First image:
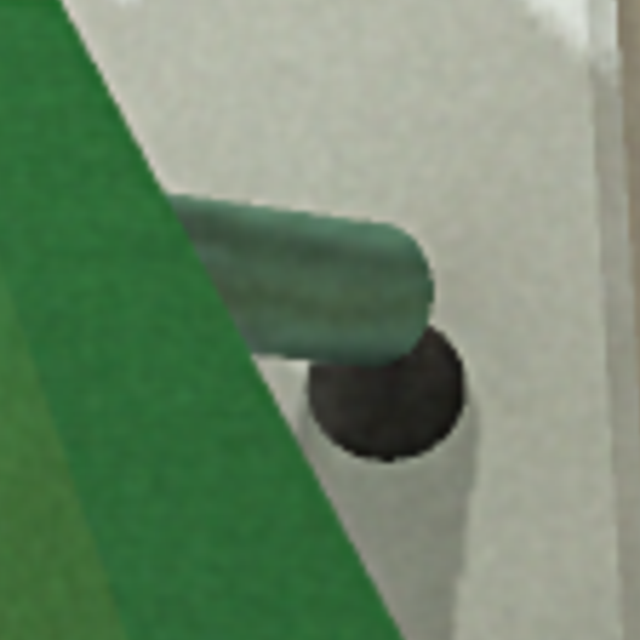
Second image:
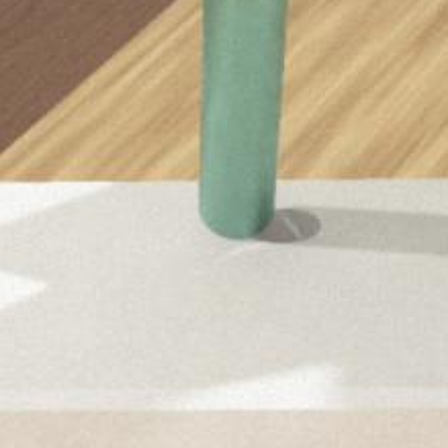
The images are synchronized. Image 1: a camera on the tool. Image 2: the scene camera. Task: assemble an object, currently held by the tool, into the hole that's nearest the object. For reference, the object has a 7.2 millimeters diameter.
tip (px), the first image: (372, 295)
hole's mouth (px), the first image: (385, 386)
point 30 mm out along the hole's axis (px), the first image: (283, 256)
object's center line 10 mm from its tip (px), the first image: (228, 276)
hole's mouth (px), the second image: (281, 225)
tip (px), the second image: (236, 207)
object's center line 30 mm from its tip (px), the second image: (244, 18)
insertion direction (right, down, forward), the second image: [0.03, 0.90, 0.43]
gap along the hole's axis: 2 mm
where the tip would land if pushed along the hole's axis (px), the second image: (237, 226)
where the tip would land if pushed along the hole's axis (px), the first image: (378, 303)

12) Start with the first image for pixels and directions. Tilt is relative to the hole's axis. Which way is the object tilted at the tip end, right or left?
Right

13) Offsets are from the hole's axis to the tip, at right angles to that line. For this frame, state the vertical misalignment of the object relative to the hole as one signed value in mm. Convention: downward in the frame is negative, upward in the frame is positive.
+4 mm

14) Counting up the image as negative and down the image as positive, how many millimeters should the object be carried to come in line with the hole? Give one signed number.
+4 mm
